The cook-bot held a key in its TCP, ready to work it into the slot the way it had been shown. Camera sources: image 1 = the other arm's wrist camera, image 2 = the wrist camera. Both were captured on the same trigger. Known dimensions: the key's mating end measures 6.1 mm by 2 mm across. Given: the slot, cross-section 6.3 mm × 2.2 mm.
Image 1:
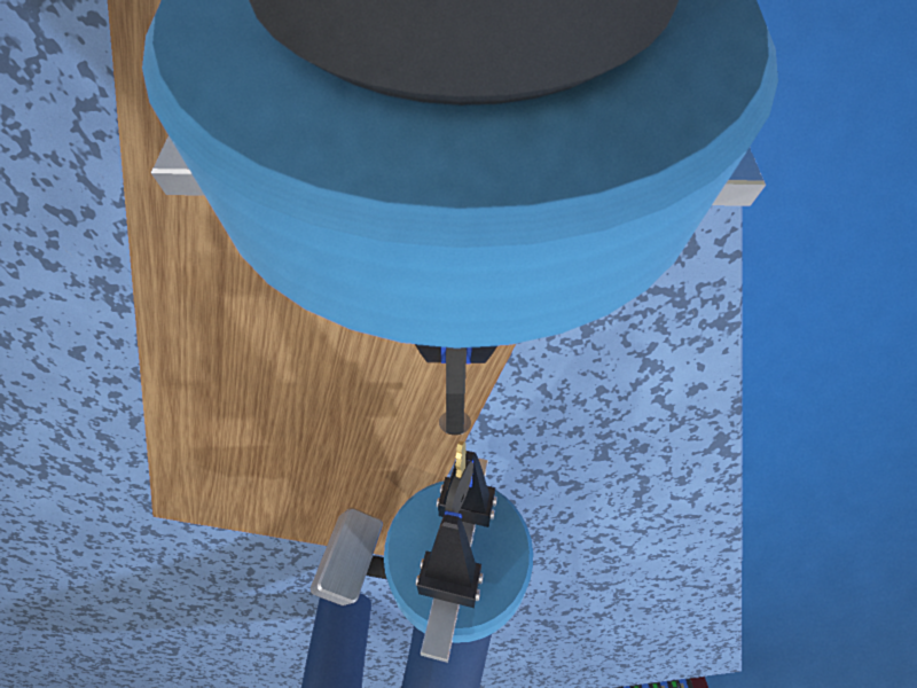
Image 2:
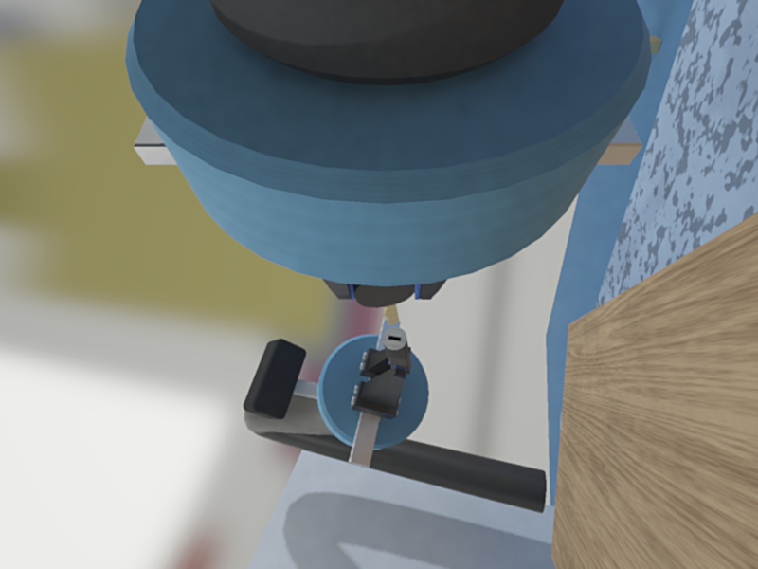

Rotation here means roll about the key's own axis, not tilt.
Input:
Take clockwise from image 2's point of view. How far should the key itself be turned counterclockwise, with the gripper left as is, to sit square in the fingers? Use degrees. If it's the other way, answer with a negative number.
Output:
-10.3
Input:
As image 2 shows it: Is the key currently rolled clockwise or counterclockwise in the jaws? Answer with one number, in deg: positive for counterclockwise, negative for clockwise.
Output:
+10.3
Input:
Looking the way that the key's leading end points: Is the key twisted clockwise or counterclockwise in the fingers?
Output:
counterclockwise
